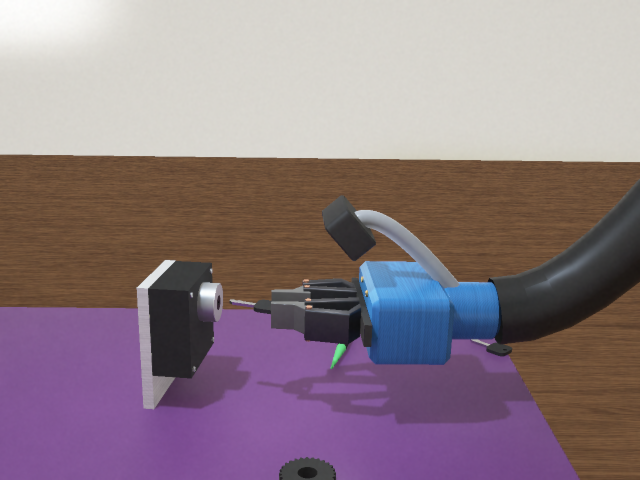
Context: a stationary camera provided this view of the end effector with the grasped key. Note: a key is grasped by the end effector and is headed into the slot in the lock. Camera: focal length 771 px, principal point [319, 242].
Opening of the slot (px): [218, 302]
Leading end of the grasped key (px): [229, 301]
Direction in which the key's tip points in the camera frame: [-0.97, -0.12, 0.22]
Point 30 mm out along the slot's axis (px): [254, 304]
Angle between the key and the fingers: 17°
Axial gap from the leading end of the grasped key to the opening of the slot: 9.8 mm
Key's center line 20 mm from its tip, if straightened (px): [253, 302]
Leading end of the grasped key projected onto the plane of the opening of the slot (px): [218, 300]
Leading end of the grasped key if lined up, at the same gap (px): [230, 303]
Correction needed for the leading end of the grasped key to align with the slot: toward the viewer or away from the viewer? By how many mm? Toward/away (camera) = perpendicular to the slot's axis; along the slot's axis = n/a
Hard to tell from this view: somewhere between 7.0 mm toward and 8.0 mm away. I'd look again from closer, or from another side.
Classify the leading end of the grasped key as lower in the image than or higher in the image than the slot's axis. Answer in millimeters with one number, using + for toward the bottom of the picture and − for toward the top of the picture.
-1.5
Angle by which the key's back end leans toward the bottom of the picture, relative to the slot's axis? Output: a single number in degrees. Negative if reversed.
5
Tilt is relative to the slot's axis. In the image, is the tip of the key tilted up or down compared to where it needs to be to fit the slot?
up
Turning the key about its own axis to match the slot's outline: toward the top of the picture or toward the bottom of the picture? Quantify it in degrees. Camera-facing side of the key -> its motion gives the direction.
Hard to tell from this view: probably between 41° up and 20° down. A closer look or another angle would help.
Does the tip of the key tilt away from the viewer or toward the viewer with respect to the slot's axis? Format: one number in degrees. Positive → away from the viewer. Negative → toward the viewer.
6
